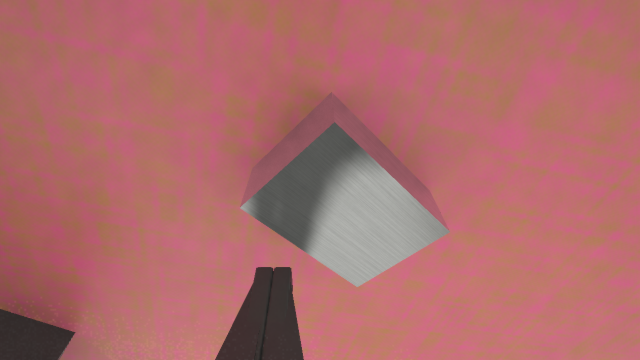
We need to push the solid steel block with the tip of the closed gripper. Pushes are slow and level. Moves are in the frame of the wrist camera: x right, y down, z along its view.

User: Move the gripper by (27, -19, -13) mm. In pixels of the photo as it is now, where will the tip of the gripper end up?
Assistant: (358, 227)

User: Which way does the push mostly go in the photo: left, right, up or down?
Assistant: right

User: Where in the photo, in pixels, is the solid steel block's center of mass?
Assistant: (345, 198)

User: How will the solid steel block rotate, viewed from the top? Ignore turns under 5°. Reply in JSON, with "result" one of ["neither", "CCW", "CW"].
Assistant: {"result": "CCW"}
